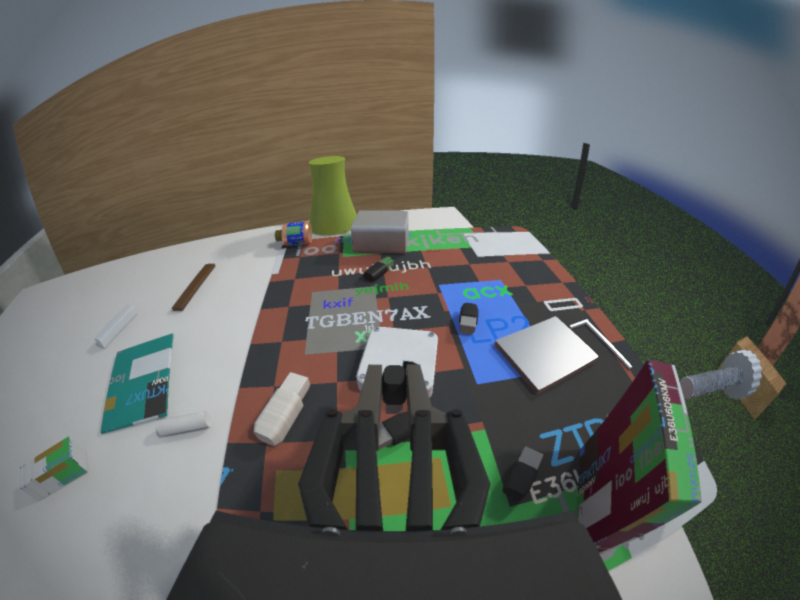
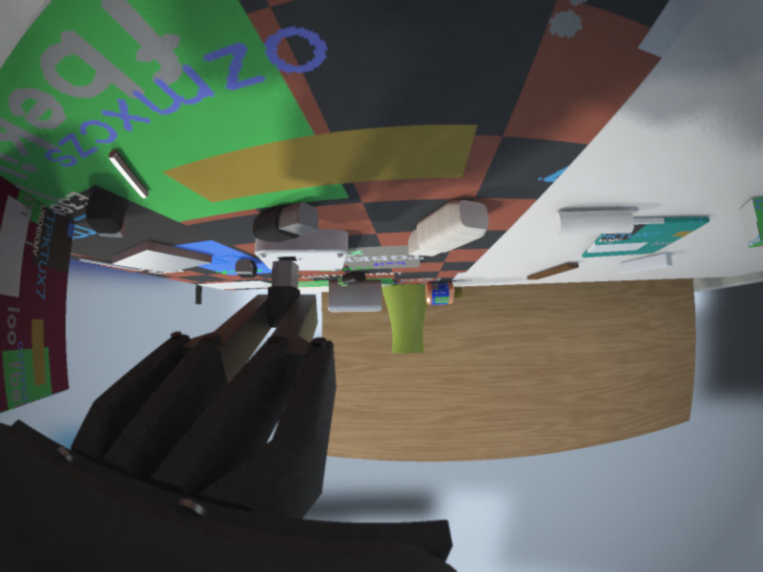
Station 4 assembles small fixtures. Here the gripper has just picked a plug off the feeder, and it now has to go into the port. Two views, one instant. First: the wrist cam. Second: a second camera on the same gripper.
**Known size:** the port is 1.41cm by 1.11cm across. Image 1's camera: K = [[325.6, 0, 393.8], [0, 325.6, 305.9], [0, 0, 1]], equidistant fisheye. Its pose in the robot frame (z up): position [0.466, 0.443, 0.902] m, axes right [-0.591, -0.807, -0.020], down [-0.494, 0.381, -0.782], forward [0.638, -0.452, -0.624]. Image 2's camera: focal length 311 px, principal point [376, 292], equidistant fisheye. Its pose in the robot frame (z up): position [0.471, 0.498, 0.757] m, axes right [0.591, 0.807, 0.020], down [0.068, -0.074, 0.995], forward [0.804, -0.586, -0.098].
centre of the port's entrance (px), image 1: [409, 368]
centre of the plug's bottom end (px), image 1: [394, 405]
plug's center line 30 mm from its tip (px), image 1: [394, 376]
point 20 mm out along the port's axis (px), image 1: [409, 350]
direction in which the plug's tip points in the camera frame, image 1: [0.00, 0.78, 0.63]
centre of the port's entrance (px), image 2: [287, 258]
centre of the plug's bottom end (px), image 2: [285, 263]
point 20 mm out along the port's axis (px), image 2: [286, 290]
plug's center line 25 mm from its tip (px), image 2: [283, 313]
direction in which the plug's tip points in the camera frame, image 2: [0.00, -0.99, 0.11]
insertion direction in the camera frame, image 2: [-0.02, -0.99, 0.10]
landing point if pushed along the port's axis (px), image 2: [286, 241]
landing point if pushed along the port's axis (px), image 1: [394, 414]
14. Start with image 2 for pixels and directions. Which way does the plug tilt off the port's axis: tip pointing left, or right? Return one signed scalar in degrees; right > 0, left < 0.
+1
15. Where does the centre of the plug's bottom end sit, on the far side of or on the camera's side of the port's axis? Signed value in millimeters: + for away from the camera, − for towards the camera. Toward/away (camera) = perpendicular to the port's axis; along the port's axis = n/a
-42
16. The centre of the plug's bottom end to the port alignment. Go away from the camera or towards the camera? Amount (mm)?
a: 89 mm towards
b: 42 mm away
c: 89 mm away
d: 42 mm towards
b
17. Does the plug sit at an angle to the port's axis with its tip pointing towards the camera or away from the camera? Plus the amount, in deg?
0°
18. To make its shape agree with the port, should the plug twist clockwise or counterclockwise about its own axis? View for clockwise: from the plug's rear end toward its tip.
clockwise
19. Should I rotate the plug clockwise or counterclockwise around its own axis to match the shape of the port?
clockwise
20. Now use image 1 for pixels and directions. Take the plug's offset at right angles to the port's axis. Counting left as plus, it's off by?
11 mm
